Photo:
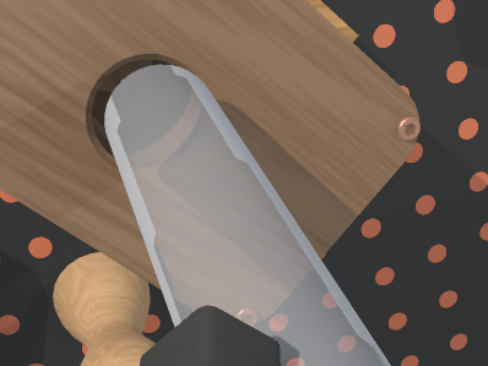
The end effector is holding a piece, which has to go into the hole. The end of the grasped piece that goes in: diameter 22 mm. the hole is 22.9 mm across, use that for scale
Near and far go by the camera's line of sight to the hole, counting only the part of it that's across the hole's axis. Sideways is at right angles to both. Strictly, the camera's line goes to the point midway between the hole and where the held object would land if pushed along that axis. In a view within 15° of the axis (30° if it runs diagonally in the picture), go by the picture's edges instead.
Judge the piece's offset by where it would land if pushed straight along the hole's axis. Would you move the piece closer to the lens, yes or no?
No
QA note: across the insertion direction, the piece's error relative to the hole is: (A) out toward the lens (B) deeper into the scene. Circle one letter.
A
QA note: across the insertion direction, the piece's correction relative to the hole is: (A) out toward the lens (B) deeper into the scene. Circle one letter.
B
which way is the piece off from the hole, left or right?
right
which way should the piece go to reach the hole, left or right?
left
